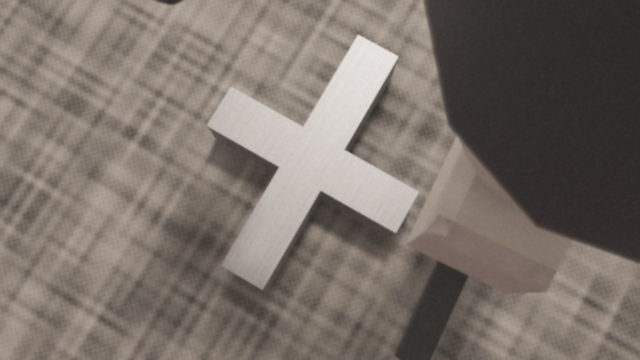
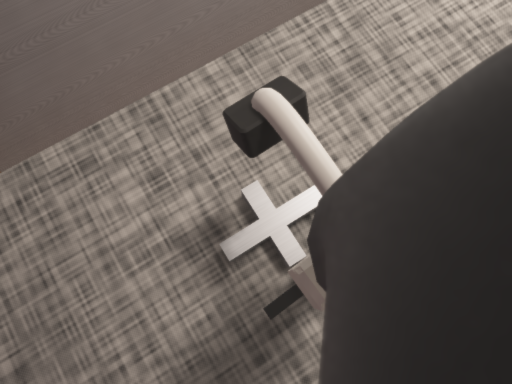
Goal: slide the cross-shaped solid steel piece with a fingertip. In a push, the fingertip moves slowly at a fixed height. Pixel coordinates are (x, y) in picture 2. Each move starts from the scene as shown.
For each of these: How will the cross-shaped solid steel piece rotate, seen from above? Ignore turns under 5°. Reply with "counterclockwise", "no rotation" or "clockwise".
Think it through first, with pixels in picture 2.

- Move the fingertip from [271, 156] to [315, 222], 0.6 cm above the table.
Center of mass: [272, 224]
Looking along the push, its line passes 3.5 cm left of the center of mass.
Pushing on the left turns it clockwise.
Answer: clockwise

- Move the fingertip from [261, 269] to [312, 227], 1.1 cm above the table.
Center of mass: [272, 224]
Looking along the push, its line passes 2.5 cm right of the center of mass.
Pushing on the right turns it counterclockwise.
Answer: counterclockwise

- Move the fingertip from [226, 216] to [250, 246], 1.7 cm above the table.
Center of mass: [272, 224]
Looking along the push, its line passes 2.8 cm right of the center of mass.
Pushing on the right turns it counterclockwise.
Answer: counterclockwise

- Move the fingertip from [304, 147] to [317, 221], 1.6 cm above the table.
Center of mass: [272, 224]
Looking along the push, its line passes 4.0 cm left of the center of mass.
Pushing on the left turns it clockwise.
Answer: clockwise

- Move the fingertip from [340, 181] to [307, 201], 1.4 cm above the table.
Center of mass: [272, 224]
The line of the push goes through the center of mass.
That leaves almost no lever to turn it.
Answer: no rotation

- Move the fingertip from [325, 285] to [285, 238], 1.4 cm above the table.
Center of mass: [272, 224]
The line of the push goes through the center of mass.
That leaves almost no lever to turn it.
Answer: no rotation

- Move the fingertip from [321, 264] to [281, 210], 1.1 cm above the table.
Center of mass: [272, 224]
Looking along the push, its line passes 1.4 cm right of the center of mass.
Pushing on the right turns it counterclockwise.
Answer: counterclockwise

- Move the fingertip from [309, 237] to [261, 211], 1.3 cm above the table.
Center of mass: [272, 224]
Looking along the push, its line passes 0.5 cm right of the center of mass.
Pushing on the right turns it counterclockwise.
Answer: counterclockwise
